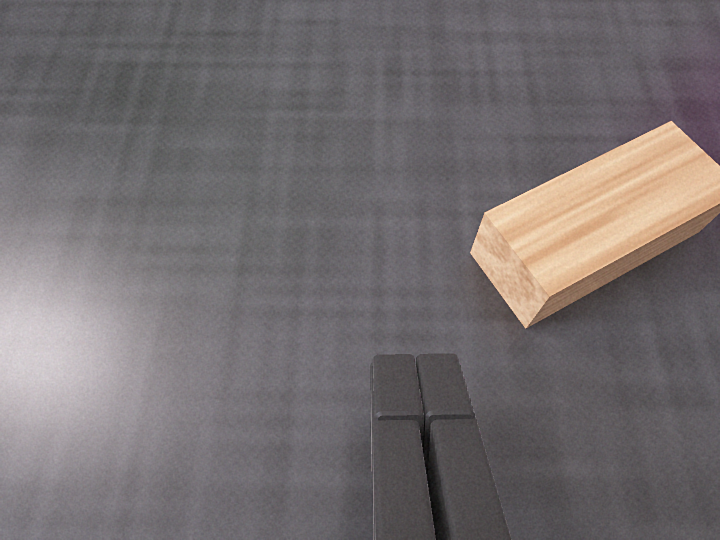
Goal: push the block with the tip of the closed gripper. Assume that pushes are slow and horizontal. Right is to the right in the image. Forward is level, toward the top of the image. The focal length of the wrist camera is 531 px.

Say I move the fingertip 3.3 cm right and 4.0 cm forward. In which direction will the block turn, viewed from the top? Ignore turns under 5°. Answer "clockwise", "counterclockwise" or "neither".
clockwise
